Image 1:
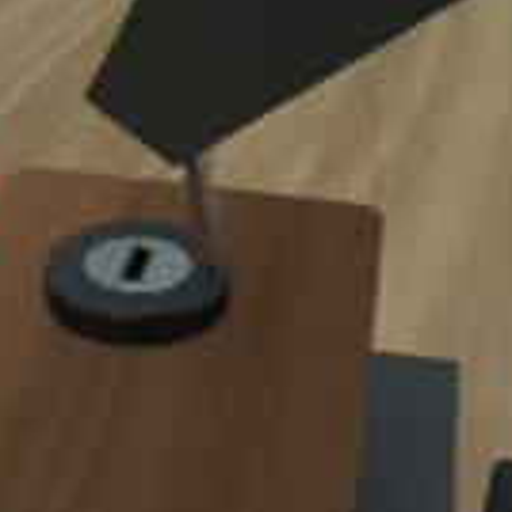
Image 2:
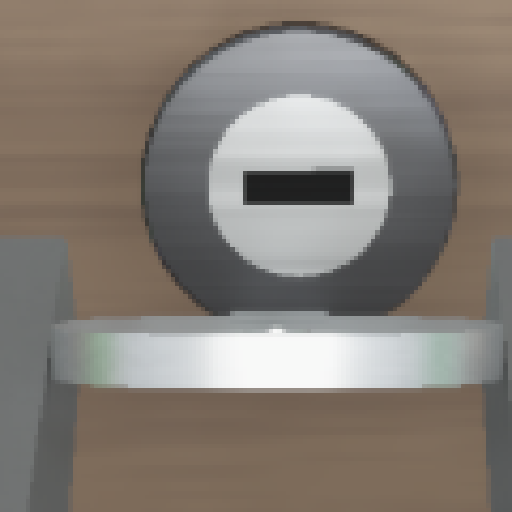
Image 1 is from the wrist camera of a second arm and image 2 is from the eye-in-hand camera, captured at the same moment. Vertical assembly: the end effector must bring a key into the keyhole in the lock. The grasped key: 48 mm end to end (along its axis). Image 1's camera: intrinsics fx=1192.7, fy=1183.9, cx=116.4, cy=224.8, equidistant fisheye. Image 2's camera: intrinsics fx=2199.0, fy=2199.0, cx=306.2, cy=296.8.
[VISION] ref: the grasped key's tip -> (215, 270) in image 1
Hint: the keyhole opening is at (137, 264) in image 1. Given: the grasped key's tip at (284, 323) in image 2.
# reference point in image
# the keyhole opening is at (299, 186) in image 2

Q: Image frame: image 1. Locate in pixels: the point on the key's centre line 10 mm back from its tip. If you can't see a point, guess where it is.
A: (204, 200)
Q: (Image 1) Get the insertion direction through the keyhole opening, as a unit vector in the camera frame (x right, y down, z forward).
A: [0.00, 0.87, 0.50]
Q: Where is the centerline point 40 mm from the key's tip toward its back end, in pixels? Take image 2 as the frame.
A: (277, 352)
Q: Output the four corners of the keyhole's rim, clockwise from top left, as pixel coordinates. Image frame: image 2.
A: (243, 170), (354, 169), (354, 203), (243, 204)
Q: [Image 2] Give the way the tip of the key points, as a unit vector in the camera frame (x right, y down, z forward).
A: [0.00, -0.03, 1.00]
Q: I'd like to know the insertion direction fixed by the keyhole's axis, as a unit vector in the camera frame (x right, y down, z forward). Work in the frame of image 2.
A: [0.00, -0.20, 0.98]
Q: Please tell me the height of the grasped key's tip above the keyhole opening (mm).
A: 1.2 mm
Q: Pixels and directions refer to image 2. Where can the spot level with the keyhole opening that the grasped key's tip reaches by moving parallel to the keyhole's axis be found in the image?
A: (284, 320)
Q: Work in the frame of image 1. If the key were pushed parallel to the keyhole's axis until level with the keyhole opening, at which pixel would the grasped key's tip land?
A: (214, 278)
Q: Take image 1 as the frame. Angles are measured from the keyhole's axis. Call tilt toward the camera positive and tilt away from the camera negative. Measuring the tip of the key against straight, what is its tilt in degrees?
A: +2.0°
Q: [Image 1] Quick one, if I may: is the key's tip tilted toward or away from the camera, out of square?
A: Toward
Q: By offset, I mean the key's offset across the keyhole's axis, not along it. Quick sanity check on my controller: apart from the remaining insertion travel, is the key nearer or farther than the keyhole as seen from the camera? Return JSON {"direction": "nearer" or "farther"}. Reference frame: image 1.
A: {"direction": "nearer"}
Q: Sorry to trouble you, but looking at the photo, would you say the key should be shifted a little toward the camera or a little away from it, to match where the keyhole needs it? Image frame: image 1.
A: away
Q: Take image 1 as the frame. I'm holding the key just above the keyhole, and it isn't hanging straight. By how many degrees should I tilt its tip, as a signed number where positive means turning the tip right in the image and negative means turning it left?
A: -9.6°
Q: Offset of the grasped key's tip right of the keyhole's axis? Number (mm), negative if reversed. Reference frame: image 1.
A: 9.8
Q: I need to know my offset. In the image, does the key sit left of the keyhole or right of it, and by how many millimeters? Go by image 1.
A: Right of it, 9.8 mm
